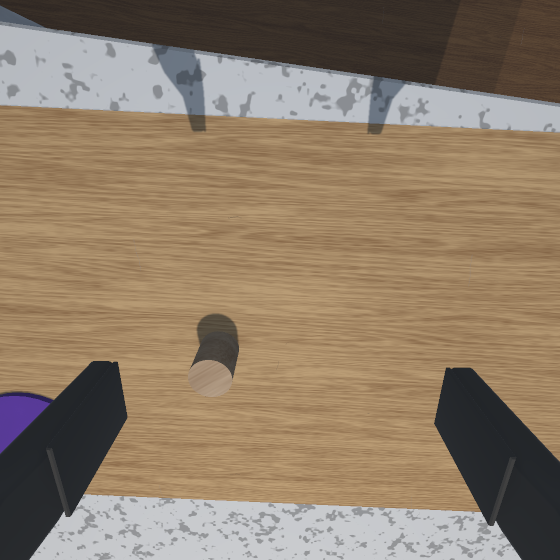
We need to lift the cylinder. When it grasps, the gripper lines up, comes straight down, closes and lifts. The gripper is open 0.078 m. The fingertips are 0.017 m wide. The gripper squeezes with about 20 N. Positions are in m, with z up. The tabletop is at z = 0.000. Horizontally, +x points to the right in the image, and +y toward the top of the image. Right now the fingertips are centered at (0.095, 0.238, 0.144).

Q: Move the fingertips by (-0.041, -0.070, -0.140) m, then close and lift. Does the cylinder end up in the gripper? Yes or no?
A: Yes

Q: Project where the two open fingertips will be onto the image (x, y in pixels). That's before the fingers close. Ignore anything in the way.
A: (167, 341) and (280, 343)

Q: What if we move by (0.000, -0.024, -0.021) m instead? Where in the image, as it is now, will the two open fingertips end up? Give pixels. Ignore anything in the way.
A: (161, 408) and (401, 412)

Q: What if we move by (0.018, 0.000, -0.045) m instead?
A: (223, 311) and (438, 315)

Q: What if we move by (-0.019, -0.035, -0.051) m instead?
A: (143, 379) and (329, 382)
